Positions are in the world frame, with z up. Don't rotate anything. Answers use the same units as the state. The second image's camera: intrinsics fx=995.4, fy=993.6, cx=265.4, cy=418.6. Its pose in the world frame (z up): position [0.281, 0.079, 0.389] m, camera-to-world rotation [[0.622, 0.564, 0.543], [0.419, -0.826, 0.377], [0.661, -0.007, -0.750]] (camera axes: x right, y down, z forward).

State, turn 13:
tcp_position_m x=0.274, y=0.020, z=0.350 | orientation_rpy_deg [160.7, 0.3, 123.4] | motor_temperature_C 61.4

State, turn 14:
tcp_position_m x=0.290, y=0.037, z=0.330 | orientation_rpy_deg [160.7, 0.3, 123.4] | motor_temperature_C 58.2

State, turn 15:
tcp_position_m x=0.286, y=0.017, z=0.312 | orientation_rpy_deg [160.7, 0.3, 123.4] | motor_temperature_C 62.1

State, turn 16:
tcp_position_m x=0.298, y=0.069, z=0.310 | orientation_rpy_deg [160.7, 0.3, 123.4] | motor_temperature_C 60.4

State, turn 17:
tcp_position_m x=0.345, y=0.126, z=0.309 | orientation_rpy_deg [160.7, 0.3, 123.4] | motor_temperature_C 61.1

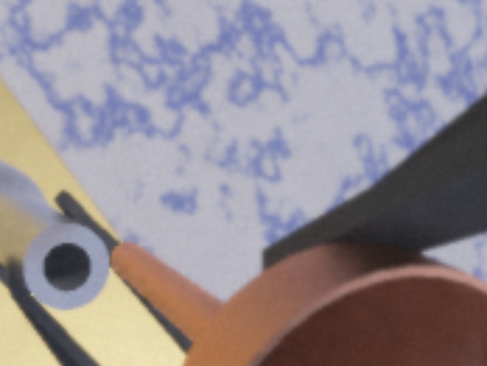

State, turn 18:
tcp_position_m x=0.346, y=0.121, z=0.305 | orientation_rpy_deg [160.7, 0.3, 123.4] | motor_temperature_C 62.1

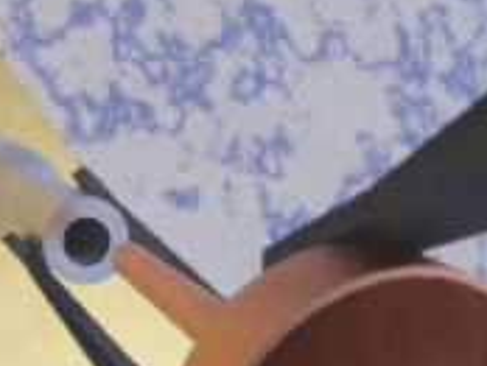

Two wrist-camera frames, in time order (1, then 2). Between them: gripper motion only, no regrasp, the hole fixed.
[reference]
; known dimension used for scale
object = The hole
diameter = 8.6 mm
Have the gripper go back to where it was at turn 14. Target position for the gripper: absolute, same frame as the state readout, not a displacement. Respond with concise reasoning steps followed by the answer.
Now at x=0.346, y=0.121, z=0.305
Move by x=-0.056, y=-0.084, z=0.025
x: 0.346 - 0.056 = 0.290
y: 0.121 - 0.084 = 0.037
z: 0.305 + 0.025 = 0.330
So: x=0.290, y=0.037, z=0.330
